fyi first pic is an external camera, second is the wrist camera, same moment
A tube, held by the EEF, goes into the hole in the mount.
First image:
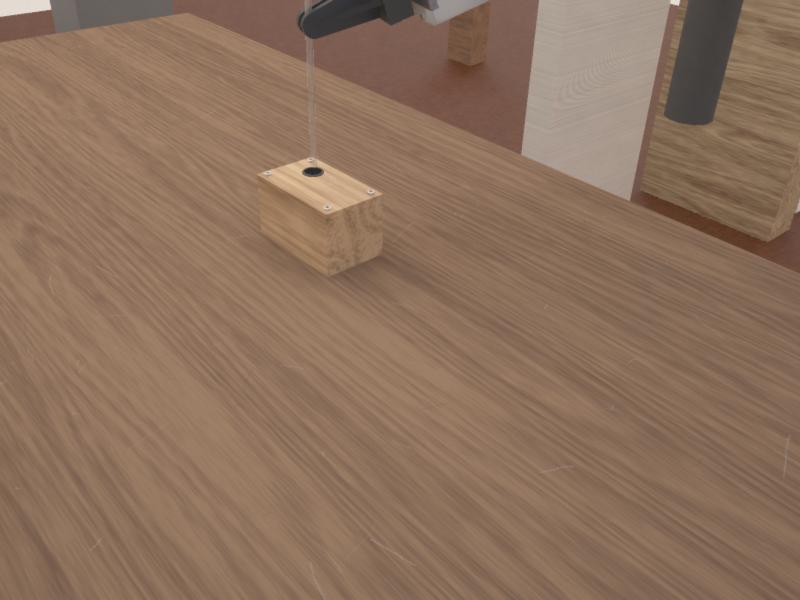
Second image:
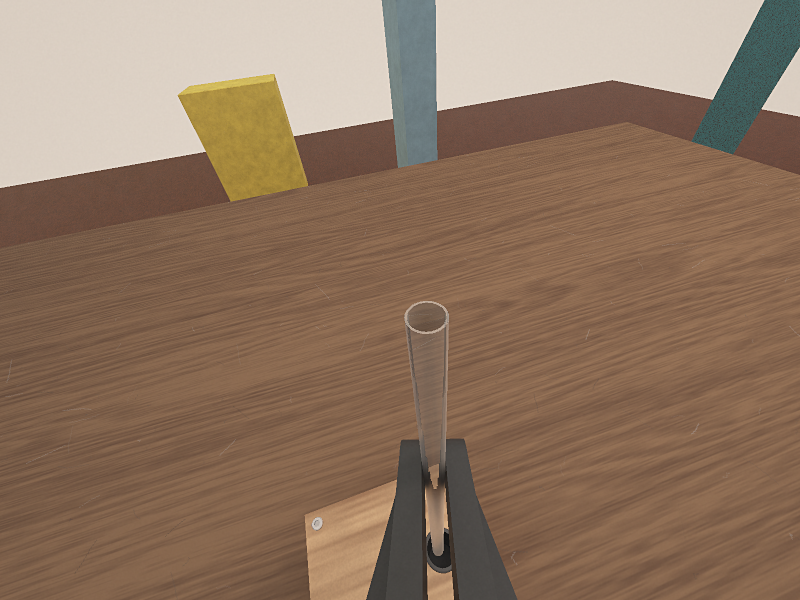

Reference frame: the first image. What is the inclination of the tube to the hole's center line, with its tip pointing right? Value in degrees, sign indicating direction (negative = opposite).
0

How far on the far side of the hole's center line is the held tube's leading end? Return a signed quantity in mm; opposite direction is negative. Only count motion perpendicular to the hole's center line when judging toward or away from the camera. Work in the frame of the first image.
-1.3

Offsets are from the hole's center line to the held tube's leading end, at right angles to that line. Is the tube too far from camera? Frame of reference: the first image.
No
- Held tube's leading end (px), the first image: (314,166)
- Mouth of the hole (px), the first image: (313,171)
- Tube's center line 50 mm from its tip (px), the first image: (311,93)
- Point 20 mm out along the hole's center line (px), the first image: (311,143)
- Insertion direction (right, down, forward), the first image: [-0.02, 0.83, 0.55]
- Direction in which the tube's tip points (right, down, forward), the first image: [-0.02, 0.83, 0.55]
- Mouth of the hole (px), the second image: (441,549)
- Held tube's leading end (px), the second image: (437,549)
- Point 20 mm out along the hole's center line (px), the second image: (441,540)
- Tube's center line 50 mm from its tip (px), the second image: (436,521)
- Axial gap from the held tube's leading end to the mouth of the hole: 4.2 mm
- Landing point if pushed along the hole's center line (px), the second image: (438,550)
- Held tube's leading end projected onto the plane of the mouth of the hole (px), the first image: (314,171)

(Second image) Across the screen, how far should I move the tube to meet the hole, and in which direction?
1.5 mm to the right
